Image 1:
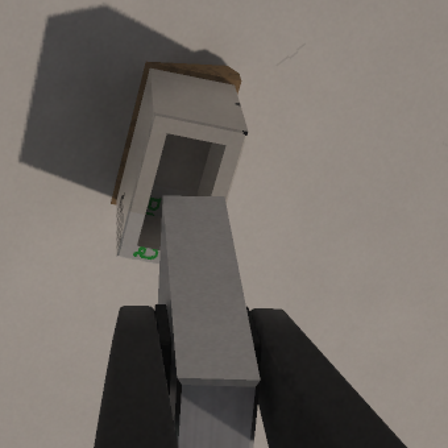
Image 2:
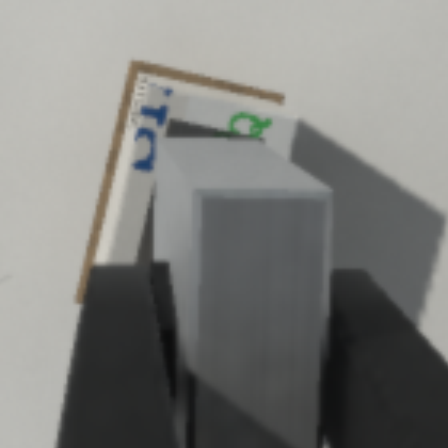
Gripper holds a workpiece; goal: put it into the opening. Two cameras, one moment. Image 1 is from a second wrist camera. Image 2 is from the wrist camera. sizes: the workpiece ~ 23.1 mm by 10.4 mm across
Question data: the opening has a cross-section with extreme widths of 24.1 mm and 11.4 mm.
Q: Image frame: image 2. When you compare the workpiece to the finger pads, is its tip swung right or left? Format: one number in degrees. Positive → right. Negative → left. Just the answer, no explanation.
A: 0

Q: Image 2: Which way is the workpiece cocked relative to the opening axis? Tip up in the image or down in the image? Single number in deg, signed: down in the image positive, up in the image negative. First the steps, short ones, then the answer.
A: Tip at (202, 247)
50 mm back along its center line: (249, 327)
If it were straight, that would be at (248, 336)
The difference has a component of 9.7 px up in the image
At about 12.47 px/mm, that's 9.7 / 12.47 = 0.8 mm
Its back end leans asin(0.8 / 50) = 1° that way, so its tip points down in the image
=> 1

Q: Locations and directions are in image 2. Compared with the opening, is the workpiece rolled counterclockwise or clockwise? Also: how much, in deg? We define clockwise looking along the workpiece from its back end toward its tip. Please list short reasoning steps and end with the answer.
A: Across its tip, its midline runs from (158, 246) to (246, 248)
Matched to the opening, that would run from (159, 237) to (245, 256)
So it's rolled about 12° counterclockwise
=> 12 degrees counterclockwise

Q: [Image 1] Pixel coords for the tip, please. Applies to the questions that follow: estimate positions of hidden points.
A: (189, 254)

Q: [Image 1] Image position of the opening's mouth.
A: (180, 196)

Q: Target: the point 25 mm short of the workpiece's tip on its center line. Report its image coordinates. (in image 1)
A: (198, 328)

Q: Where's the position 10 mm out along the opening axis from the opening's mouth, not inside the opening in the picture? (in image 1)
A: (183, 218)

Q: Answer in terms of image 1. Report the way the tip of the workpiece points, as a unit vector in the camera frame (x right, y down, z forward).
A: [0.09, -0.48, 0.87]

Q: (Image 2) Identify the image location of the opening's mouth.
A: (193, 228)

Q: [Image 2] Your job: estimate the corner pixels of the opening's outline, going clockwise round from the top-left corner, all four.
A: (169, 118), (265, 139), (216, 337), (122, 316)

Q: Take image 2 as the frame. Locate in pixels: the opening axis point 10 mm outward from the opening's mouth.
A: (199, 240)

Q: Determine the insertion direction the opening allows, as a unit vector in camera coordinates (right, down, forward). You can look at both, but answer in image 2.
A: [0.09, -0.13, 0.99]

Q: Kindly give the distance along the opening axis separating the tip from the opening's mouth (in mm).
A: 22.9

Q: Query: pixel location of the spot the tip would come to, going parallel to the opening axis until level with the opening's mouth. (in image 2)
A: (188, 219)

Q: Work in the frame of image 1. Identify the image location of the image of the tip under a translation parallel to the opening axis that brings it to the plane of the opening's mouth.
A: (183, 201)
